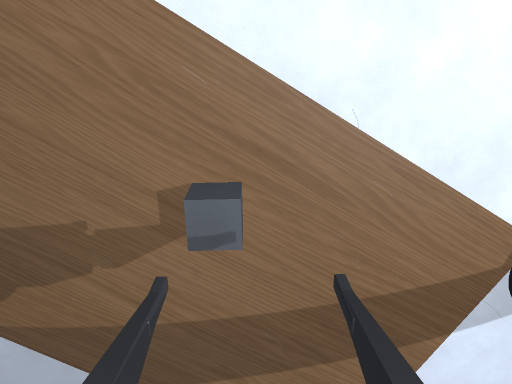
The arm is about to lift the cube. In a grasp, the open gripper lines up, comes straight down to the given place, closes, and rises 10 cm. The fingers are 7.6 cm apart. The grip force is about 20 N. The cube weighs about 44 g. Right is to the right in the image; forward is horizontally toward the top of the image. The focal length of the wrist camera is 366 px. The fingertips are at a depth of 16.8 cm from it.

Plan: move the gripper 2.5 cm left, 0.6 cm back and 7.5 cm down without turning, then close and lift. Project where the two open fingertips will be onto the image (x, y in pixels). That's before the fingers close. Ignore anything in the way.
(154, 227) and (269, 226)

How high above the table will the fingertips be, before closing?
3.8 cm

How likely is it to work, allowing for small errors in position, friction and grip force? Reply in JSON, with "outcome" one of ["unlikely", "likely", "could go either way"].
{"outcome": "could go either way"}
